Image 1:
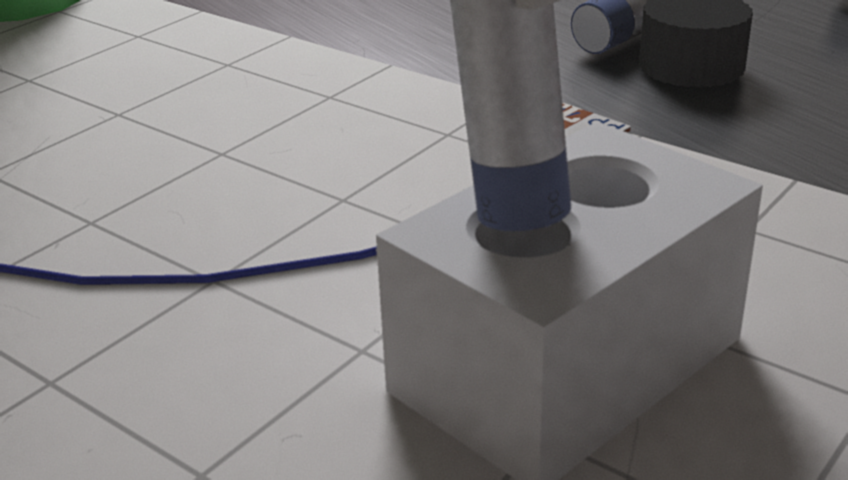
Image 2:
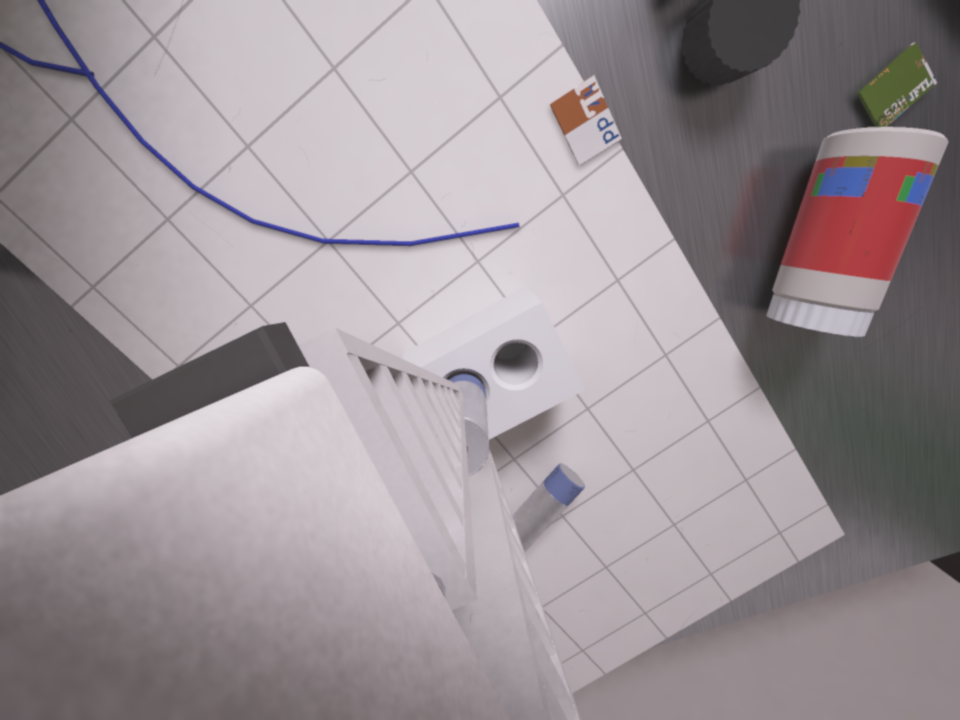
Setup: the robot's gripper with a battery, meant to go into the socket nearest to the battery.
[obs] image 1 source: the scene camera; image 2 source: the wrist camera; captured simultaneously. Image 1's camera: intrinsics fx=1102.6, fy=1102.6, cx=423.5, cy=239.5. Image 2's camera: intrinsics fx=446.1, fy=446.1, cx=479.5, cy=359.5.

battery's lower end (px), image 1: x=524, y=212
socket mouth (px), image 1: x=523, y=226
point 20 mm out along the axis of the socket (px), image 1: x=524, y=146
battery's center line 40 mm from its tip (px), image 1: x=505, y=36
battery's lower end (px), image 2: x=464, y=396
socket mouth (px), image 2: x=463, y=393
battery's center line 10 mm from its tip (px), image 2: x=463, y=401
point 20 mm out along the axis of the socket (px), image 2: x=464, y=410
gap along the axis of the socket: 0.35 cm
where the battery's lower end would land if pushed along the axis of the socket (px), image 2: x=463, y=393
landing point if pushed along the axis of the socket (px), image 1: x=524, y=226
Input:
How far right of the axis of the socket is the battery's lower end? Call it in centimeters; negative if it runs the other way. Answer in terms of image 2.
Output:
0.02
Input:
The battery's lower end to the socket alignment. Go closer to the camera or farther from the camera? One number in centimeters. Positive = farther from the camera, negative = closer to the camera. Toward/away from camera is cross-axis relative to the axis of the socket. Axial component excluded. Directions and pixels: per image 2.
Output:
0.00
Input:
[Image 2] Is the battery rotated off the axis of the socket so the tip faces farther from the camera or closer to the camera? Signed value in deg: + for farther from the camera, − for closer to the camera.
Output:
10
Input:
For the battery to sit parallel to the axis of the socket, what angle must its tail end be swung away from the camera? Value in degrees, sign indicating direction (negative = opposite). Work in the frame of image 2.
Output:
10
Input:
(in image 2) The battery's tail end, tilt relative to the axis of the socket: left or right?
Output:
left
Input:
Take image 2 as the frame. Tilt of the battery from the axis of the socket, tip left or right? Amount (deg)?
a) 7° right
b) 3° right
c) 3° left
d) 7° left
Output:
b
